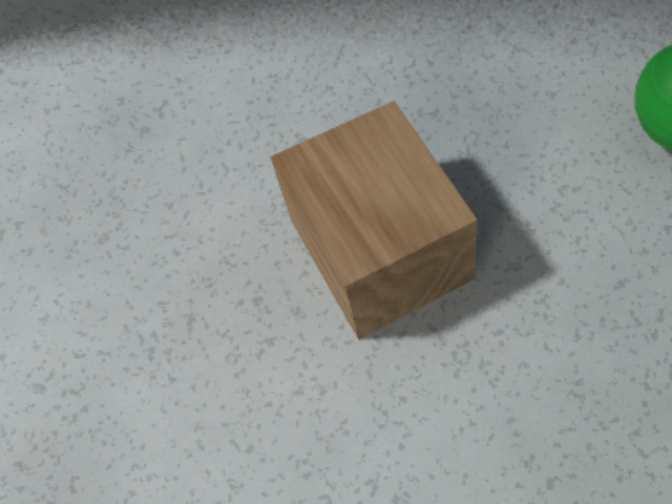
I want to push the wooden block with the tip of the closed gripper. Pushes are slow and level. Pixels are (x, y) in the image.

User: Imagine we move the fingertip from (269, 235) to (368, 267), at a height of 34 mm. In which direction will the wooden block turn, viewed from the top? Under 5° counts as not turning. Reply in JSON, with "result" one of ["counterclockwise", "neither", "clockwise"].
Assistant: {"result": "counterclockwise"}
